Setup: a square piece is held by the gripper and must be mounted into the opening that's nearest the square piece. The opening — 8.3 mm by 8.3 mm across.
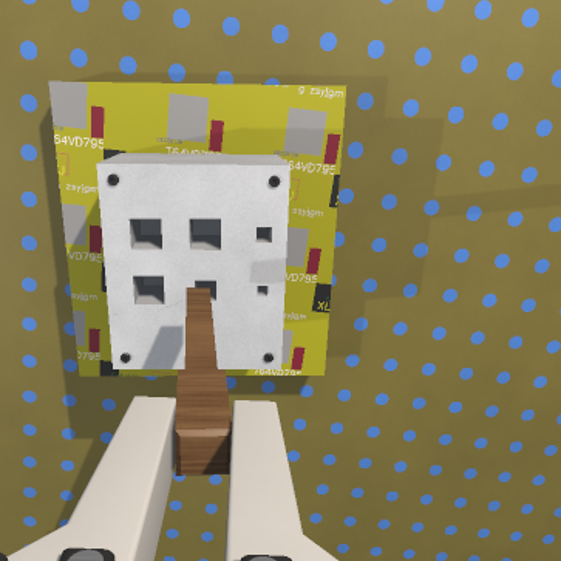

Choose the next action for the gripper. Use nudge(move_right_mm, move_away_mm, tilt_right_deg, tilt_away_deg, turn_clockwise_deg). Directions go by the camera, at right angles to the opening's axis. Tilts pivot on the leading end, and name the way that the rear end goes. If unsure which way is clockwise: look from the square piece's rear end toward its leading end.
nudge(2.5, 3.4, -4, -2, -1)
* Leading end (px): x=198, y=298
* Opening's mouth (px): x=205, y=290
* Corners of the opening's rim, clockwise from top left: x=194, y=280, x=216, y=280, x=216, y=300, x=195, y=300
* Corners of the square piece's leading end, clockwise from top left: x=186, y=287, x=209, y=287, x=209, y=309, x=186, y=309
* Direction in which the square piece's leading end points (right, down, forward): [-0.09, -0.40, 0.91]
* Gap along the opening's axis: 20 mm
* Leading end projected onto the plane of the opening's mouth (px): x=200, y=281
